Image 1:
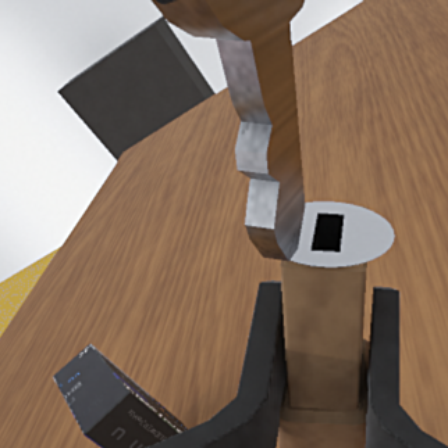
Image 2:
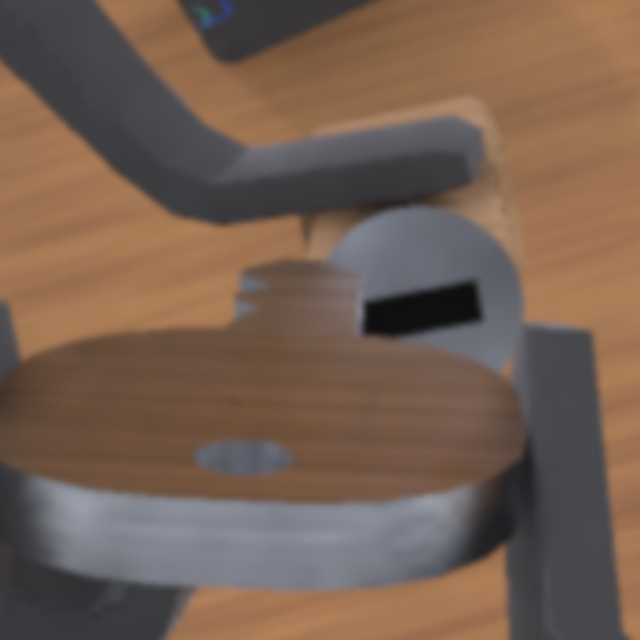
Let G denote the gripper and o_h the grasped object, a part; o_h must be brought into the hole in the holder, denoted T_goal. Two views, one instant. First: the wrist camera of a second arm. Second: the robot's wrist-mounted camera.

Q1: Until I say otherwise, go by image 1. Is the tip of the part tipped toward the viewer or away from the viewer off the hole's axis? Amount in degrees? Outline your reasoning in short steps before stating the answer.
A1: If it were straight, the part would be seen about 60° from end-on
It's seen about 59° from end-on
Its tail end leans 60 - 59 = 1° toward the viewer, so its tip points away from the viewer
Answer: Away, 1 degree
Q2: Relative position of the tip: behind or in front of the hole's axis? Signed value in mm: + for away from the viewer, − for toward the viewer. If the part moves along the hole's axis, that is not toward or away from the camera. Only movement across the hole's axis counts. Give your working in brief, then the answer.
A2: Image 1: tip at (280, 253), hole at (328, 231)
Image 2: tip at (302, 279), hole at (418, 312)
Let g be the gap along the axis, d the offset away from image 1's camera, and s the offset to the right in image 1
s ≈ -4.7 mm
In image 1 it looks -2.0 mm out along the axis: 0.88 g + 0.47 d + 0.02 s = -2.0
In image 2 it looks -7.1 mm across the axis (right is positive): 0.98 d + 0.22 s = -7.1
Solving: g = 1.1 mm, d = -6.2 mm
Answer: -6.2
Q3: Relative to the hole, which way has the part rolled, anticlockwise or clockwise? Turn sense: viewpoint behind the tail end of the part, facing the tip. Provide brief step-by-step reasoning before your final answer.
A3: Across its tip, its midline runs from (267, 251) to (293, 255)
Matched to the hole, that would run from (266, 252) to (294, 253)
So it's rolled about 14° clockwise
Answer: Clockwise
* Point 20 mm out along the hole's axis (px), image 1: (329, 7)
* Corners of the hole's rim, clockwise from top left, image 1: (317, 213), (344, 214), (340, 252), (310, 251)
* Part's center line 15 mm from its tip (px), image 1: (259, 79)
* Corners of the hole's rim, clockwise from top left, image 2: (352, 302), (476, 278), (484, 321), (362, 345)
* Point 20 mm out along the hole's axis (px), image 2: (429, 427)
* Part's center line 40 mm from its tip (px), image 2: (236, 525)
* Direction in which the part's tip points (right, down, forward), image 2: [0.00, -0.40, 0.92]
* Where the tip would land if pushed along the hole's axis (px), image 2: (303, 274)
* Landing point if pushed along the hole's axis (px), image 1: (281, 263)
